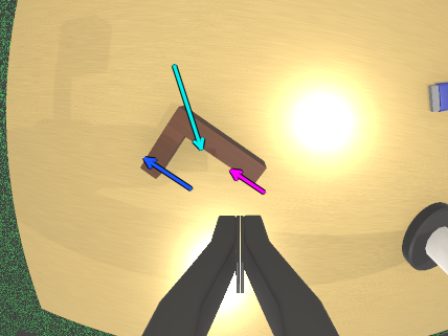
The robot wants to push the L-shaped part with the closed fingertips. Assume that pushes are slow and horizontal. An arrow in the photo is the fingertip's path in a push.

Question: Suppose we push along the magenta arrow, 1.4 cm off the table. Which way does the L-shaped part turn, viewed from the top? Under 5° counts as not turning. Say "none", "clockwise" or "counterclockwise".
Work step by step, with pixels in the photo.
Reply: The push goes from [263, 192] to [231, 170].
In the photo, it goes mostly left.
The center of mass is at [199, 145].
The push's line passes through the center of mass.
Pushing left, through the center of mass, slides it with almost no turn.
Answer: none
